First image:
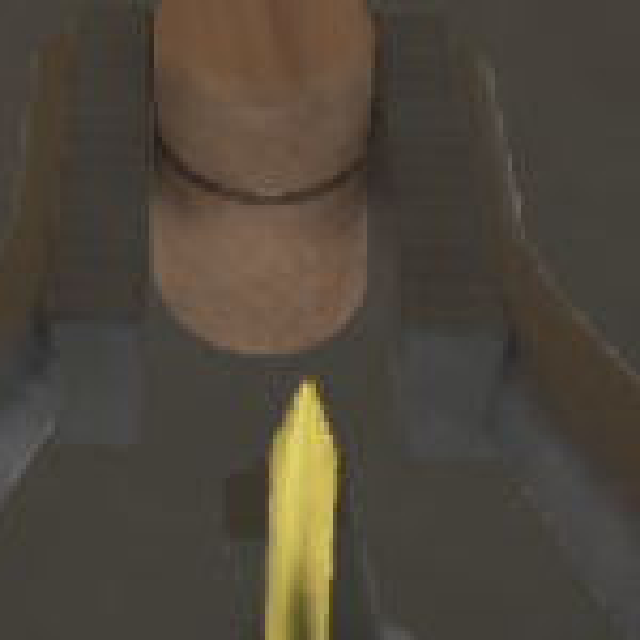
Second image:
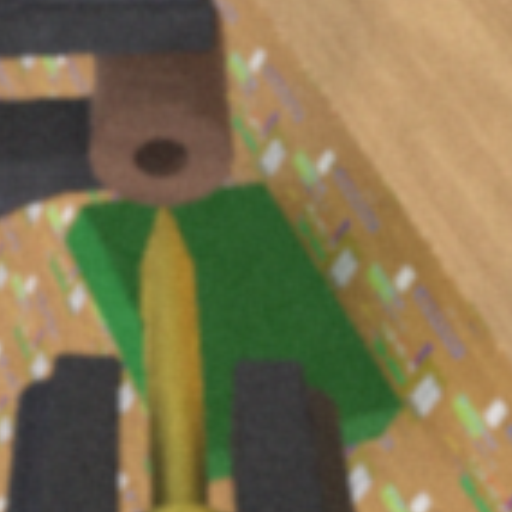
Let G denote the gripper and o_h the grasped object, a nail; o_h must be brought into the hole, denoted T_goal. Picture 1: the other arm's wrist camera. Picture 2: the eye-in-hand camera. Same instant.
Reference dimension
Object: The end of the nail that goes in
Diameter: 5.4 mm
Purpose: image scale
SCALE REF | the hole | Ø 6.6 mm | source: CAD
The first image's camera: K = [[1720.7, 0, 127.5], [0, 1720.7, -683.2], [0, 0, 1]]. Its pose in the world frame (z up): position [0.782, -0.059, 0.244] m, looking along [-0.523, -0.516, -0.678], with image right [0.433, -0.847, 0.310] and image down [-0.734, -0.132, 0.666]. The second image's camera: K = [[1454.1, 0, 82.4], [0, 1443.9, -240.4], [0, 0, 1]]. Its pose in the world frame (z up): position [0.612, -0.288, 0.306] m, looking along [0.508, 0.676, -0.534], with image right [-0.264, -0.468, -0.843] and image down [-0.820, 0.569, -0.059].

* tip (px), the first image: (307, 381)
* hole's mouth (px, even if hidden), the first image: (259, 268)
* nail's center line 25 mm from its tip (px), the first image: (296, 603)
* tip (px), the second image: (163, 208)
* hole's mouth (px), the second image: (162, 158)
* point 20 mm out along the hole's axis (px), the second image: (164, 298)
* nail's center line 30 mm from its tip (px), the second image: (177, 463)
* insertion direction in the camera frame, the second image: [0.03, -0.51, 0.86]
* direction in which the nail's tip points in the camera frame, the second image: [0.00, -0.52, 0.85]
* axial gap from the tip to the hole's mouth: 11.3 mm
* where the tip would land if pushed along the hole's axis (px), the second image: (162, 133)
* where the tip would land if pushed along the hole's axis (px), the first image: (310, 270)

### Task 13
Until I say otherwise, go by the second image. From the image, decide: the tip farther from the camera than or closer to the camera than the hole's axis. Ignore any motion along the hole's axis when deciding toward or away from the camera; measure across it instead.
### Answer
closer

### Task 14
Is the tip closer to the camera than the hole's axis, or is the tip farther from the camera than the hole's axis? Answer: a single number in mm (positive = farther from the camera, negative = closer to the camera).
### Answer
-4.2

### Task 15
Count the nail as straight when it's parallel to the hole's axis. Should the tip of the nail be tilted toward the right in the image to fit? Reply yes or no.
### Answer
yes

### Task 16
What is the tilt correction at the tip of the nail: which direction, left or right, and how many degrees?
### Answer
Right, 2°

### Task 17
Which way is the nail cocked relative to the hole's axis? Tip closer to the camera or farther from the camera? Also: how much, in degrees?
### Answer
closer, 1°
